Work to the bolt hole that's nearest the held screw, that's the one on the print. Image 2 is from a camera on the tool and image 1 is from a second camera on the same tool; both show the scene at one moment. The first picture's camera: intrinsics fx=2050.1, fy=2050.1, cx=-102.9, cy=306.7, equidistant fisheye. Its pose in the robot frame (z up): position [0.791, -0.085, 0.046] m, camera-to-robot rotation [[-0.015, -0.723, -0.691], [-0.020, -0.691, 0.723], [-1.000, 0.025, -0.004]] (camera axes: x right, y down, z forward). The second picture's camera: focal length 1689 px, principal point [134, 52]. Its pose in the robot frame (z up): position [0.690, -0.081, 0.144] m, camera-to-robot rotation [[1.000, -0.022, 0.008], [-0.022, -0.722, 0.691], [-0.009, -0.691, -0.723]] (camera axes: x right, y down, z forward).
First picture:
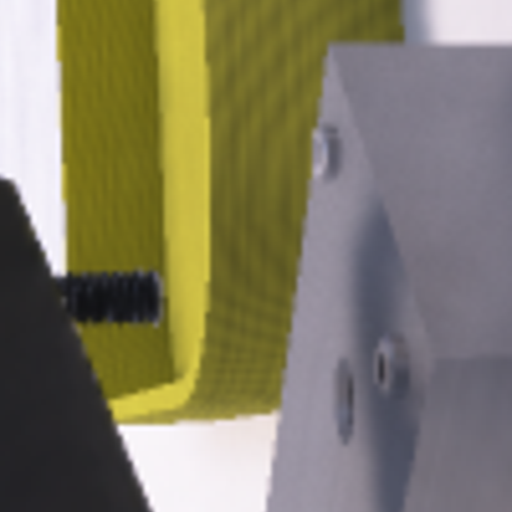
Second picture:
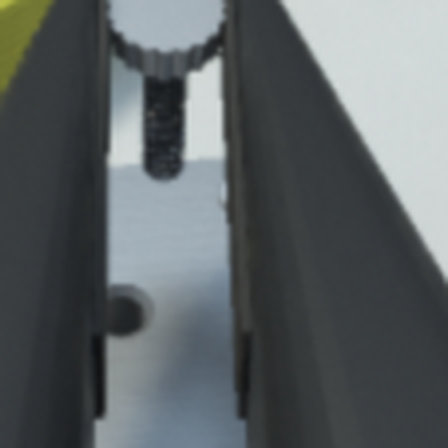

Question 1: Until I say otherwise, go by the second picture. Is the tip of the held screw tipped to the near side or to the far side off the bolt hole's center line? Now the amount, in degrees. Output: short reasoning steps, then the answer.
If it were straight, the held screw would be seen about 40° from end-on
It's seen about 40° from end-on
Its rear end leans 40 - 40 = 0°
So: 0°
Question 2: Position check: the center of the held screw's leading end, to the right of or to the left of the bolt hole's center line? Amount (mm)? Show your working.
Tip at [163, 166], bolt hole at [121, 310]
Gap along the axis ≈ 12.7 mm
Pushed straight in, it lands at [162, 252]
Its miss has a component of 42.2 px right
Scale that way ≈ 10.61 px/mm
Offset = 42.2 / 10.61 = 4.0 mm
So: Right, 4.0 mm
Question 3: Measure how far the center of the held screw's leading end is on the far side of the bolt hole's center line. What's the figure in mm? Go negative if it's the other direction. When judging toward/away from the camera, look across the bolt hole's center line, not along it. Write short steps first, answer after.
The second picture: tip at [163, 166], bolt hole at [121, 310]
The first picture: tip at [157, 297], bolt hole at [344, 400]
Let g be the gap along the axis, d the offset away from the second picture's camera, and s the offset to the right in the second picture
s ≈ 4.0 mm
In the second picture it looks 12.6 mm out along the axis: 0.58 g + 0.82 d - 0.02 s = 12.6
In the first picture it looks 12.7 mm out along the axis: 0.98 g + 0.15 d - 0.16 s = 12.7
Solving: g = 12.6 mm, d = 6.5 mm
So: 6.5
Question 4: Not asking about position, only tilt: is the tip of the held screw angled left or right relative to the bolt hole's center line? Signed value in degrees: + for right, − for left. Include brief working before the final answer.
Tip at [163, 166]
10 mm back along its center line: [164, 90]
If it were straight, that would be at [163, 90]
The difference has a component of 1.2 px right
At about 11.64 px/mm, that's 1.2 / 11.64 = 0.1 mm
Its rear end leans asin(0.1 / 10) = 1° that way, so its tip points left
So: -1
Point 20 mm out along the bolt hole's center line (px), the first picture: [57, 409]
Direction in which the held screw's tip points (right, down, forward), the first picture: [1.00, -0.02, 0.01]
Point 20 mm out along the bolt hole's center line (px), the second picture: [117, 171]
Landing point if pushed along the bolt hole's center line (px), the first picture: [336, 292]
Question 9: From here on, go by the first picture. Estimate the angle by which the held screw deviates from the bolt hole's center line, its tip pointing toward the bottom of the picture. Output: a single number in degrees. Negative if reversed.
0
